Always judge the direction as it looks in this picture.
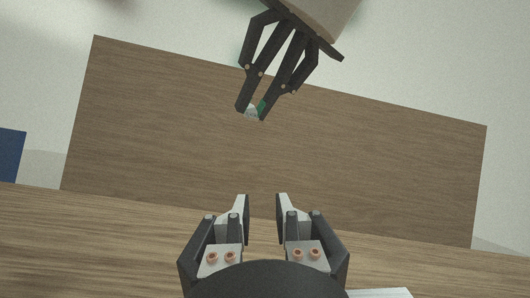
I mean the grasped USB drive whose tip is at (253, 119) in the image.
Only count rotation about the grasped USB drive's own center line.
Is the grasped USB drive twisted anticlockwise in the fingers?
Yes

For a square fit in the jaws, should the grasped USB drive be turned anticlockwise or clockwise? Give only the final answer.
Clockwise
